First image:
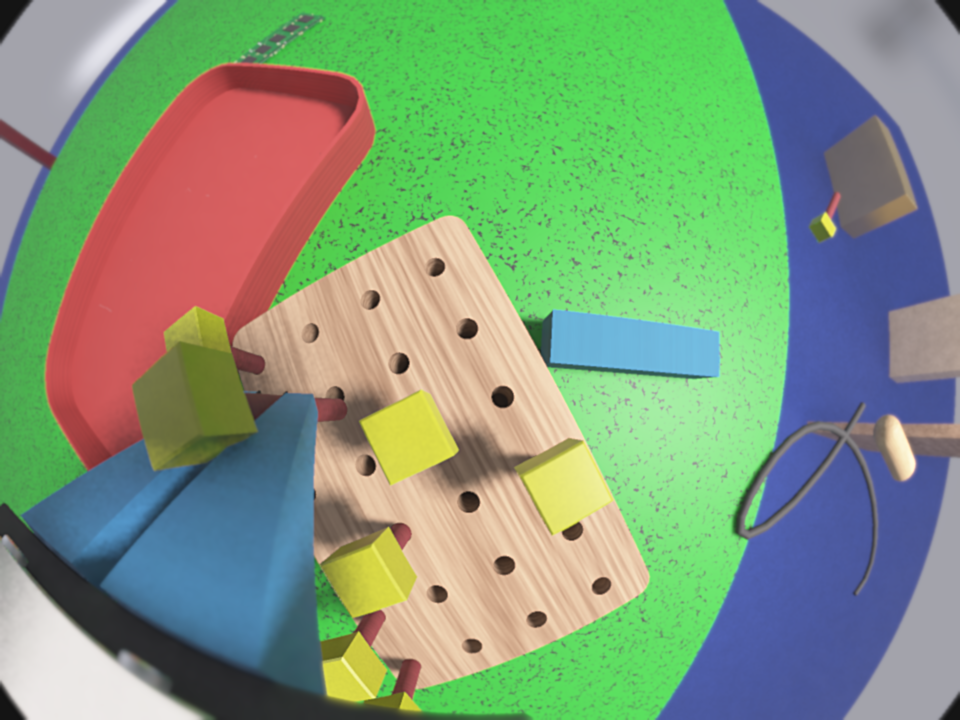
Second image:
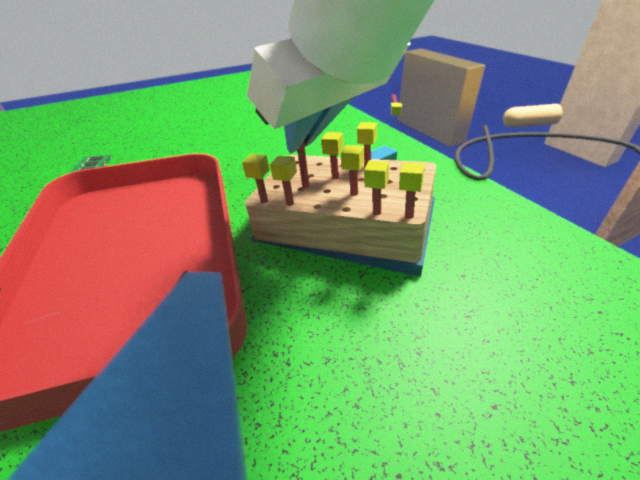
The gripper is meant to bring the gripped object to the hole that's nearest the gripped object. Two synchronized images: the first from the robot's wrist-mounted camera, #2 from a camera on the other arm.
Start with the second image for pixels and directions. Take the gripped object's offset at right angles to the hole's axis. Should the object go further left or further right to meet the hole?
left

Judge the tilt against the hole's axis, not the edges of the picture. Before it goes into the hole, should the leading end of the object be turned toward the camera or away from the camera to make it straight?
toward

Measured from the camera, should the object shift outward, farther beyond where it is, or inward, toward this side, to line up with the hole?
Outward

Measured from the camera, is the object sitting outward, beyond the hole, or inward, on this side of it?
Inward

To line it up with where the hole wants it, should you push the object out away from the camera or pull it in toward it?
Push out
